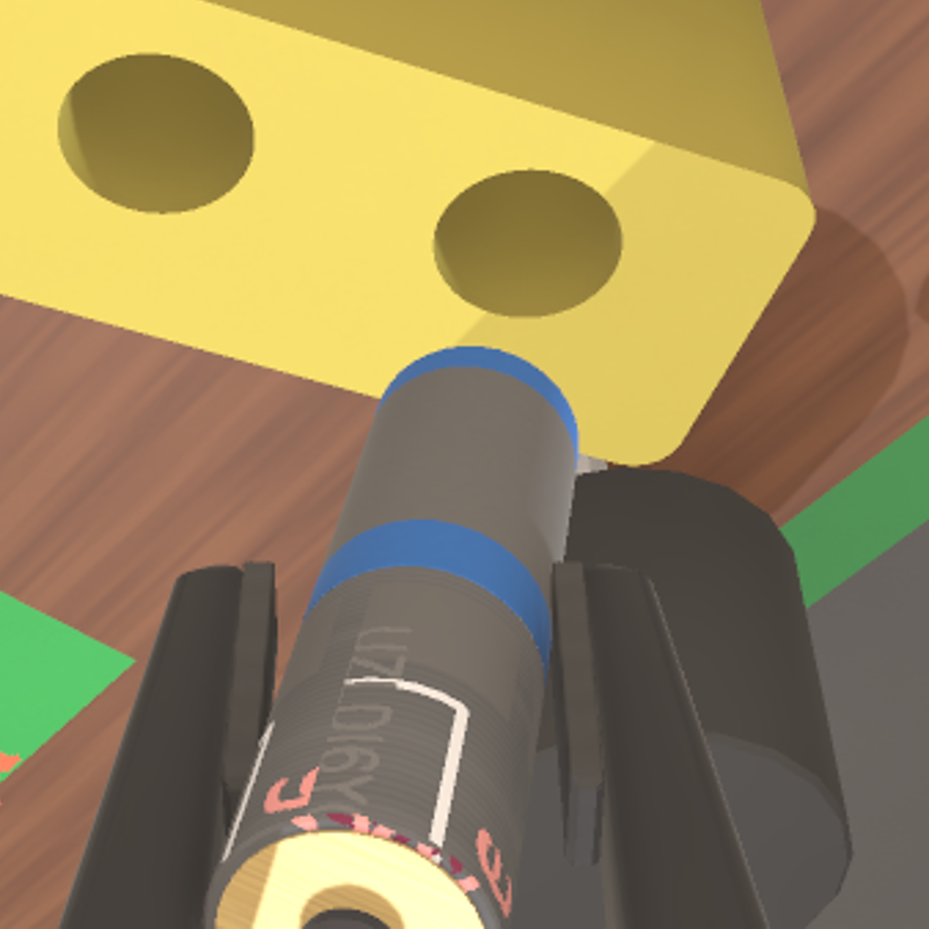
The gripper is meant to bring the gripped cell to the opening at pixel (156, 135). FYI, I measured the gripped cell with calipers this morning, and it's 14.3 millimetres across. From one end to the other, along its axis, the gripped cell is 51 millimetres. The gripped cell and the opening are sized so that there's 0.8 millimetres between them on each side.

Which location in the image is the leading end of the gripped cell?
(476,437)
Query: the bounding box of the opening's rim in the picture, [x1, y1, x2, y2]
[58, 53, 254, 213]
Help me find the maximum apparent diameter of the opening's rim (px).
198 px
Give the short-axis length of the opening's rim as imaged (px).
158 px
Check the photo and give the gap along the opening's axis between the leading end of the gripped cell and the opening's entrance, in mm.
31 mm
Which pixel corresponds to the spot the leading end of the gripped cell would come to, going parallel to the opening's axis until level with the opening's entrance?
(467,169)
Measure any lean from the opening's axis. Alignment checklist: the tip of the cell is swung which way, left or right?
right
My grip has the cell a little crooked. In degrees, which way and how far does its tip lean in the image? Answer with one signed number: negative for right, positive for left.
-10°
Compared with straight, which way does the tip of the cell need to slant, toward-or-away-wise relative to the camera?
Toward the camera
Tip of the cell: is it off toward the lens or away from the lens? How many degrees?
Away from the lens, 15°
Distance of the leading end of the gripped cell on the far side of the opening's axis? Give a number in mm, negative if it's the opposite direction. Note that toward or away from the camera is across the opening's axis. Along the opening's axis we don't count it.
1
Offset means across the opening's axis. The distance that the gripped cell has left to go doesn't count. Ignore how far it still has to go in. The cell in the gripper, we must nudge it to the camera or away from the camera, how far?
To the camera, 1 mm.
